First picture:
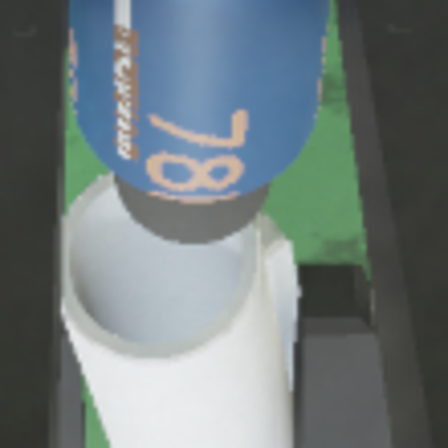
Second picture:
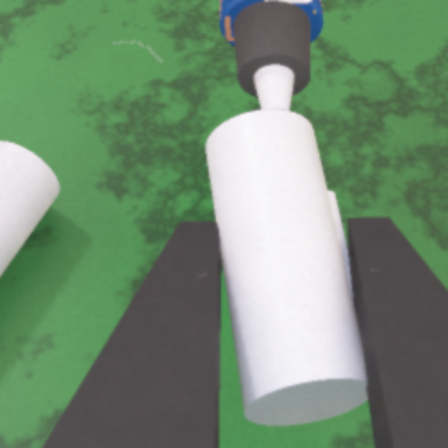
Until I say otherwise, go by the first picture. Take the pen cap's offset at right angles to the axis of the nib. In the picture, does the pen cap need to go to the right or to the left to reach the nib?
It needs to go to the right.
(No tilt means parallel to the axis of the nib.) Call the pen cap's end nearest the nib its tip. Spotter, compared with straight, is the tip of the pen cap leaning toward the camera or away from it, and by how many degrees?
Toward the camera, 3°
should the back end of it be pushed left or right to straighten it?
left
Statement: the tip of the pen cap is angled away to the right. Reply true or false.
false
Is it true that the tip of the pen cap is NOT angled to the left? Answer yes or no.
no
